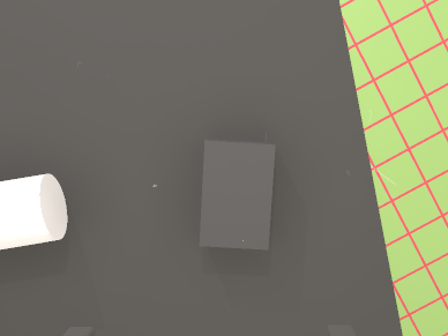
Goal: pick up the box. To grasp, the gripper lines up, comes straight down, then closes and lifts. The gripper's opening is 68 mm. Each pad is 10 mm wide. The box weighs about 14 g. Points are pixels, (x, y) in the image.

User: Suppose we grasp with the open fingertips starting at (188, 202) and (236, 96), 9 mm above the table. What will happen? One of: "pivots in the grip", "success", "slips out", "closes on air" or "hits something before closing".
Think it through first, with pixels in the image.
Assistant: Way in: clear.
The fingers overlap it by 14 mm from their tips.
They meet a corner or a slope.
That's too steep for friction to hold.
Answer: slips out
